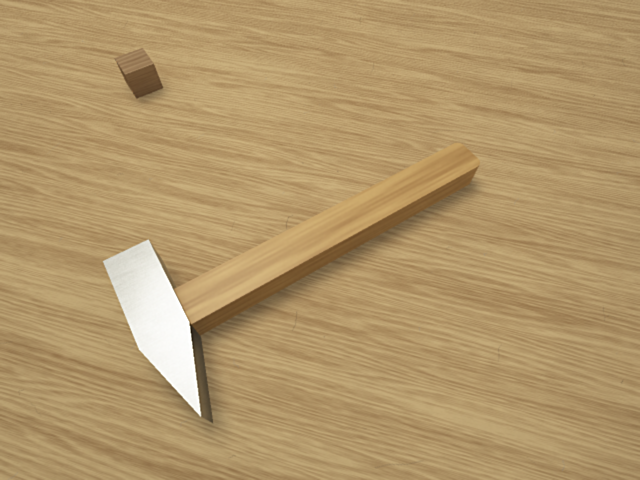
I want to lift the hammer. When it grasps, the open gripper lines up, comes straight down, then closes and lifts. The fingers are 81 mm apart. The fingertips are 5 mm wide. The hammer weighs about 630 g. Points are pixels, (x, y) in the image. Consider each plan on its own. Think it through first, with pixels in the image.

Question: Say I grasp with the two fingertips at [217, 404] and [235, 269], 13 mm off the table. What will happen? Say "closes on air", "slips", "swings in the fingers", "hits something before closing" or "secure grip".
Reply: Way in: a finger hits the hammer at [236, 261].
Answer: hits something before closing

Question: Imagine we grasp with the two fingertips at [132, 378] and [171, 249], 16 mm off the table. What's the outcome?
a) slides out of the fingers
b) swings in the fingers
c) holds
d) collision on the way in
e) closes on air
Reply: Way in: clear.
The fingers overlap it by 12 mm from their tips.
Width at the pads: 52 mm
Once gripped, the pads press on it about 30° from head-on.
Weight: about 630 g
Center of mass: [184, 305], 17 mm horizontally from the middle of where it's gripped
That's more twist than the pads can resist.
Answer: b
